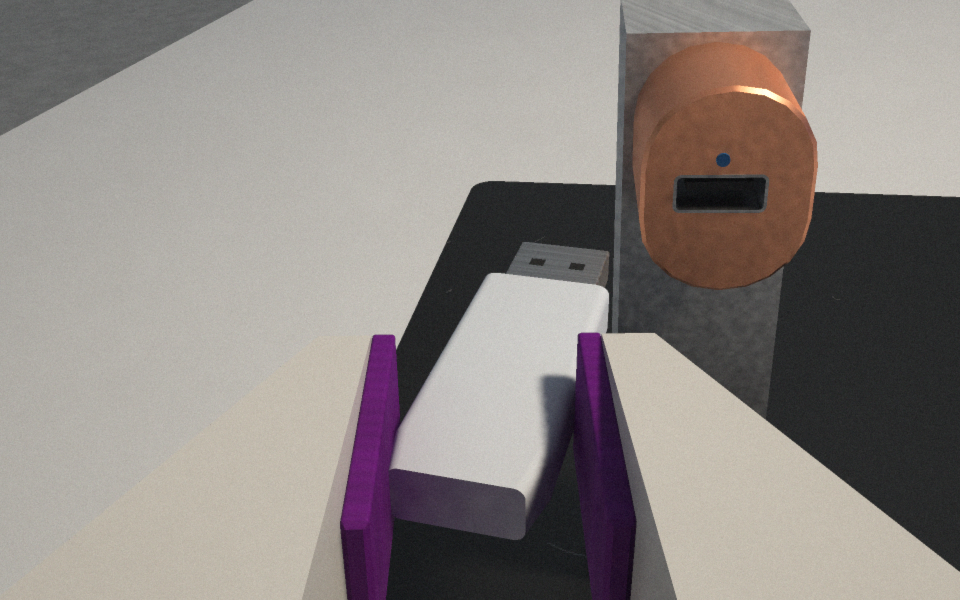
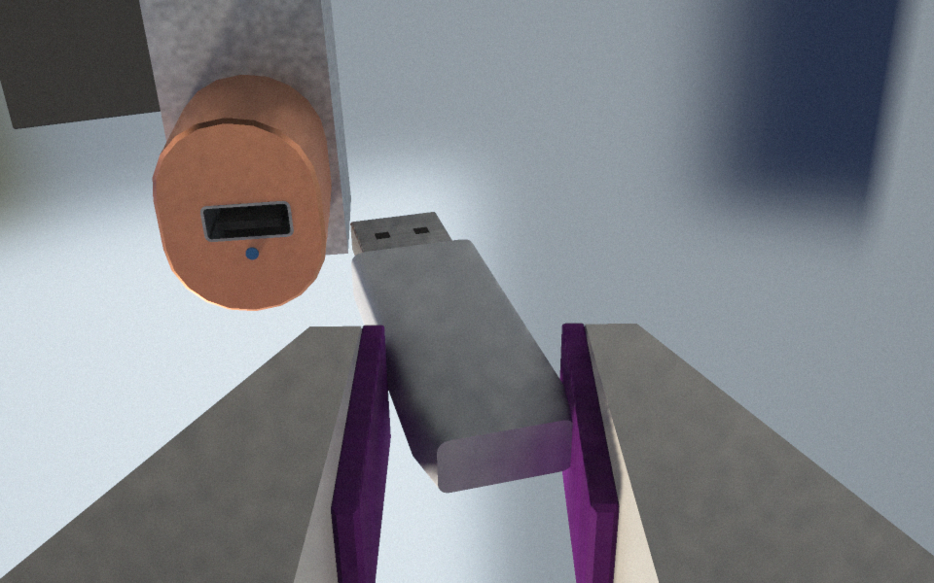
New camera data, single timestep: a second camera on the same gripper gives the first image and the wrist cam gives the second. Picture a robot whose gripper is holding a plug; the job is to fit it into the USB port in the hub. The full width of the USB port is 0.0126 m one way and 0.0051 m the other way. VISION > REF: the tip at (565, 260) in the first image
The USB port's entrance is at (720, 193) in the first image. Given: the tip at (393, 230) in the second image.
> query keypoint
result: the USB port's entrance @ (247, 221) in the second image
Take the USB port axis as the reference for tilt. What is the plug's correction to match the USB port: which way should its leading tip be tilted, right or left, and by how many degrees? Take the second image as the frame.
Right, 11 degrees

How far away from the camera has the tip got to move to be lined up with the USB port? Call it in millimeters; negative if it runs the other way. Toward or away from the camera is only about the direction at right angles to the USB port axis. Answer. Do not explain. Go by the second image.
8.2

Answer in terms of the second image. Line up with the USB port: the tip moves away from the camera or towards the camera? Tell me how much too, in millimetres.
away, 8.2 mm

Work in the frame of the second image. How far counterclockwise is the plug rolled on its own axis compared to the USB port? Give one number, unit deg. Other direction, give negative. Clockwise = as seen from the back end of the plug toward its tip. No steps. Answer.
-2

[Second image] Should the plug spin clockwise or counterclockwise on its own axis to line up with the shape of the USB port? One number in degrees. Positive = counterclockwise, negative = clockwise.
2
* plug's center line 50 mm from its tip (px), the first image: (461, 490)
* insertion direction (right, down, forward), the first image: [0.08, -0.49, 0.87]
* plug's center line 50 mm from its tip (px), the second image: (500, 444)
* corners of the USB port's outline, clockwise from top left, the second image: (202, 209), (286, 203), (291, 233), (208, 239)
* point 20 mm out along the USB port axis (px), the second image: (230, 283)
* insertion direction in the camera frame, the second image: [-0.08, -0.48, 0.87]
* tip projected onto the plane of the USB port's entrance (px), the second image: (392, 190)
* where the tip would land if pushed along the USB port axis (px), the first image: (566, 216)

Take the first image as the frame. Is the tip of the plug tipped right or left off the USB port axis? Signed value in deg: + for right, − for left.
11

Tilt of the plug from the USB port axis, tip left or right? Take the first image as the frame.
right
